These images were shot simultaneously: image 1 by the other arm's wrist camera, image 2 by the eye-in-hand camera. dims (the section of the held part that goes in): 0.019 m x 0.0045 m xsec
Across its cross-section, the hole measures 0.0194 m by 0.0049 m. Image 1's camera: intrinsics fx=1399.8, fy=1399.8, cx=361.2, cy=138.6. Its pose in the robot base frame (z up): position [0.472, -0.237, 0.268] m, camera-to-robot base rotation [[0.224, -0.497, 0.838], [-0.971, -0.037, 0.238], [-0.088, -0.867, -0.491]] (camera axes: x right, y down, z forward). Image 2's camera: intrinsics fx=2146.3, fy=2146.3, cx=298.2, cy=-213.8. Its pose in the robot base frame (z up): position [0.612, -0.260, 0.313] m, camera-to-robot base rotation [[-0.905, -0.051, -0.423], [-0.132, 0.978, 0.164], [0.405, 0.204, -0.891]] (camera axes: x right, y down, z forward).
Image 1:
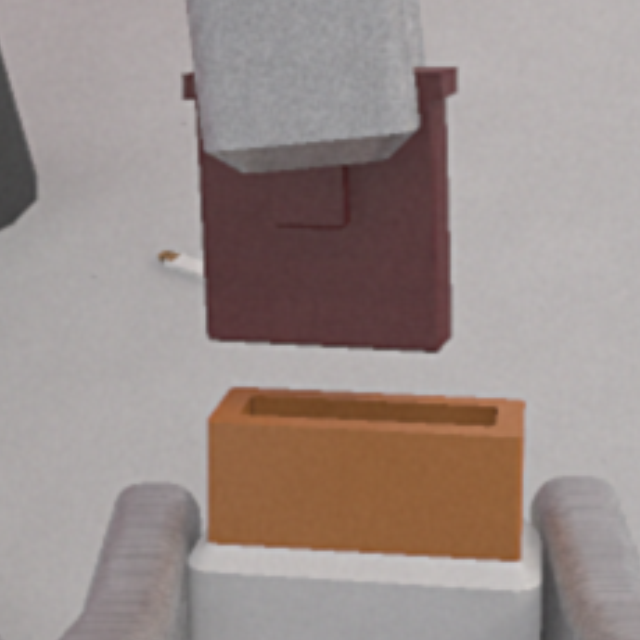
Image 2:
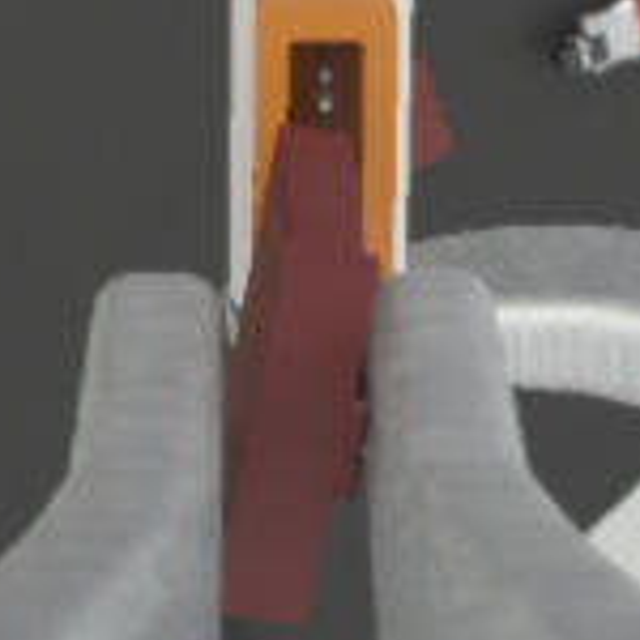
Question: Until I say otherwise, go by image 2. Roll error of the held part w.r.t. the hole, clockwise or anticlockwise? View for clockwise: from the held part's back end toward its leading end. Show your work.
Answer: Across its leading end, its midline runs from [249, 264] to [321, 276]
Matched to the hole, that would run from [249, 270] to [322, 270]
So it's rolled about 10° clockwise
Answer: clockwise

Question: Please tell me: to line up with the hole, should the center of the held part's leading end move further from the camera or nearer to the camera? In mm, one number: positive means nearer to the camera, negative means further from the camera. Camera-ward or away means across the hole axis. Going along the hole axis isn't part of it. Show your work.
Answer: Image 2: leading end at [285, 270], hole at [324, 188]
Image 1: leading end at [328, 340], hole at [369, 410]
Let g be the gap along the axis, d the offset away from image 2's camera, and s the offset to the right in image 2
s ≈ -2.7 mm
In image 2 it looks 4.7 mm out along the axis: 0.35 g + 0.94 d + 0.03 s = 4.7
In image 1 it looks 5.4 mm out along the axis: 0.95 g + 0.01 d - 0.31 s = 5.4
Solving: g = 4.8 mm, d = 3.3 mm
Answer: 3.3

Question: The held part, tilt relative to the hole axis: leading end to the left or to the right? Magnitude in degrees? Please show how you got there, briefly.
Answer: Leading end at [285, 270]
20 mm back along its center line: [294, 434]
If it were straight, that would be at [290, 419]
The difference has a component of 3.0 px to the right
At about 19.15 px/mm, that's 3.0 / 19.15 = 0.2 mm
Its back end leans asin(0.2 / 20) = 1° that way, so its leading end points to the left
Answer: 1° left

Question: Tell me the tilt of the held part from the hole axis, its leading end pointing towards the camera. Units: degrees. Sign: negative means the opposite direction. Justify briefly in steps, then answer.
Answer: If it were straight, the held part would be seen about 22° from end-on
It's seen about 25° from end-on
Its back end leans 25 - 22 = 3° further from the camera, so its leading end points nearer to the camera
Answer: 3

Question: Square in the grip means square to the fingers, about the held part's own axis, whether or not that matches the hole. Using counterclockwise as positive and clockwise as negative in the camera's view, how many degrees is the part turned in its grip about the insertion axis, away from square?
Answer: -11°

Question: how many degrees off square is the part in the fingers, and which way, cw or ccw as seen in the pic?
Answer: 11° cw
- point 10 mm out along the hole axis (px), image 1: [370, 282]
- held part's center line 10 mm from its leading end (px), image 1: [324, 214]
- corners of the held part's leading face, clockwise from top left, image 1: [205, 341], [227, 327], [454, 338], [439, 354]
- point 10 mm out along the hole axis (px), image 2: [329, 248]
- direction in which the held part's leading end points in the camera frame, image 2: [-0.03, -0.21, 0.98]
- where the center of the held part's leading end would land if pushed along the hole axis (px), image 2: [284, 241]
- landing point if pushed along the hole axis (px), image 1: [328, 398]

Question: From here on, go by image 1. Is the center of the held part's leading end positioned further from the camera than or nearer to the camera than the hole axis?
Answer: further

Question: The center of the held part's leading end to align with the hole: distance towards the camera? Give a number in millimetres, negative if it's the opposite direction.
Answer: 2.9

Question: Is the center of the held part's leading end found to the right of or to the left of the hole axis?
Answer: left

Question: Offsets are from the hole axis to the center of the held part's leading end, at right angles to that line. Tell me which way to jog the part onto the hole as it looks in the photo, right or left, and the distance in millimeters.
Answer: Right, 3.2 millimeters
